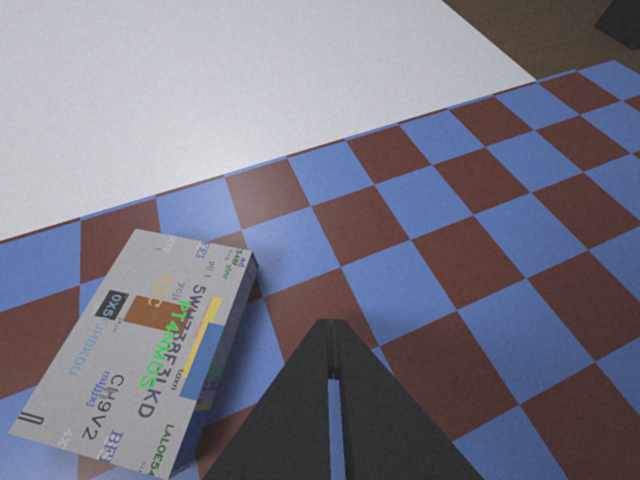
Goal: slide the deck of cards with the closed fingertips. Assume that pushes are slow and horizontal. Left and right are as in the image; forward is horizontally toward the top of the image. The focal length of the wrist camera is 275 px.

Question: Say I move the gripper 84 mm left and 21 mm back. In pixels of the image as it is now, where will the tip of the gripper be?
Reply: [117, 377]

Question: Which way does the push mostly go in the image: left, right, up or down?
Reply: left

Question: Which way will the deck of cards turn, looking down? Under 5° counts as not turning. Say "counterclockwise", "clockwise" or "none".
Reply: clockwise

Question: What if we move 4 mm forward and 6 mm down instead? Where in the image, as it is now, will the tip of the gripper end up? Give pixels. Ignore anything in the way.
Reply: [330, 316]

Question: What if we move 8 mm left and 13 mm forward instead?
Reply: [312, 293]
